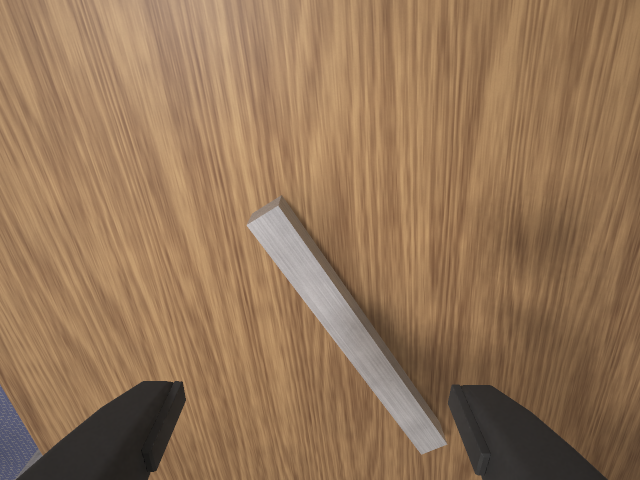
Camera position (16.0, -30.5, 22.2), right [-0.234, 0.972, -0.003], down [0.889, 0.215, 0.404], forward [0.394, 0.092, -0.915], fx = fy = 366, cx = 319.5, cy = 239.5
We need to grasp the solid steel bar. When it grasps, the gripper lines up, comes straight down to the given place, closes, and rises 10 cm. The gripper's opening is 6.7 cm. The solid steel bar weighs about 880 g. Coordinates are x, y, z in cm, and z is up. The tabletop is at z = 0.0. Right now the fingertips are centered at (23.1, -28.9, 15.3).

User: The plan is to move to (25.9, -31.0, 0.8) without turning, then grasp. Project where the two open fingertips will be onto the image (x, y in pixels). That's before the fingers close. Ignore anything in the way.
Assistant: (225, 239) and (329, 240)

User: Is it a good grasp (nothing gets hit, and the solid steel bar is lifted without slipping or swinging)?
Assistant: No.
